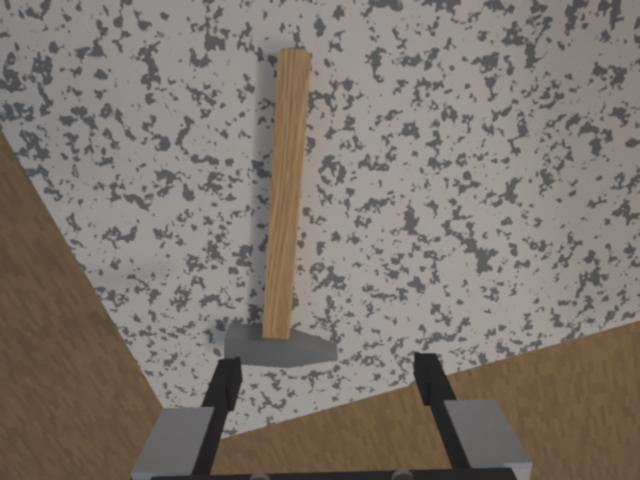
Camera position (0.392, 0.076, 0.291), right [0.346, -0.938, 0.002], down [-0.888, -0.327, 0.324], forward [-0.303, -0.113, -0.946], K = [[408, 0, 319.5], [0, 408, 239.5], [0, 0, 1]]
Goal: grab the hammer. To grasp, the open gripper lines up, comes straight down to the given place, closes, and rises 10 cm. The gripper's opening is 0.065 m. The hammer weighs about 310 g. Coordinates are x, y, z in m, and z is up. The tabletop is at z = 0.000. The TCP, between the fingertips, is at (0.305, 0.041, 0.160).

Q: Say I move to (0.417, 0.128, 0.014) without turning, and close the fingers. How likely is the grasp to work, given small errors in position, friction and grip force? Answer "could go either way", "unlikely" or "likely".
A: unlikely

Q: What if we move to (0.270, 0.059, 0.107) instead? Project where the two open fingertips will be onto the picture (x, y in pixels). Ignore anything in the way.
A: (207, 346) and (332, 343)

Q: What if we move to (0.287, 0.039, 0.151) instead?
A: (237, 390) and (395, 385)

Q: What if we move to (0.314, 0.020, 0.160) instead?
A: (301, 364) and (473, 359)

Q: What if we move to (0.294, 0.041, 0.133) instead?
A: (245, 349) and (390, 345)

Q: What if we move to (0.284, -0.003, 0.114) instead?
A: (327, 368) and (453, 365)

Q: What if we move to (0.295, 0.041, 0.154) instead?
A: (237, 377) and (400, 372)

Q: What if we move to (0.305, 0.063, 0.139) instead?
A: (199, 320) and (353, 316)

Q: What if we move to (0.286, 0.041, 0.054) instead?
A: (263, 287) and (365, 284)
